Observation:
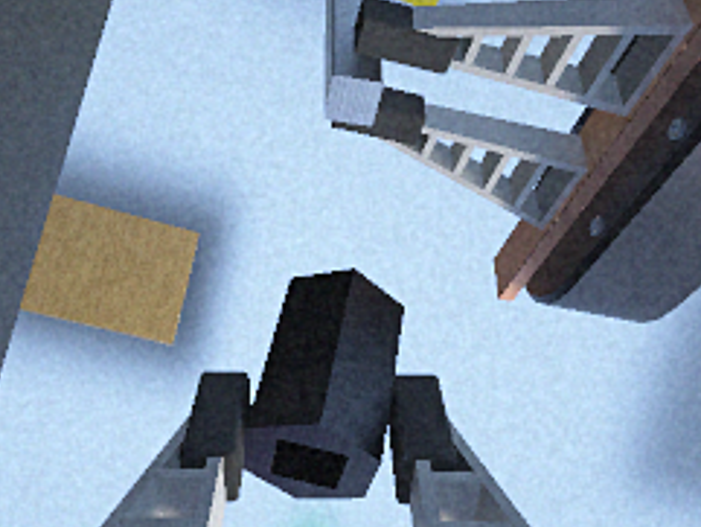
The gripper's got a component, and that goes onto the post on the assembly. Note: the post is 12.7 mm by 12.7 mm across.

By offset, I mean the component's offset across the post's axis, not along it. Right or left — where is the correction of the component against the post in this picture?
Right

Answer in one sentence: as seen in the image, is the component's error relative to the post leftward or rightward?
Its error is leftward.

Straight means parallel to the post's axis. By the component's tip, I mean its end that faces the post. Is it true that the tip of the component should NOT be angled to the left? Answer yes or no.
no

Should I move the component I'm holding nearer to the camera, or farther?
I should move it nearer.

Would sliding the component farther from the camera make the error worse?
Yes

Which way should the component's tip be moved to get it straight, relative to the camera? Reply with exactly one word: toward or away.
toward
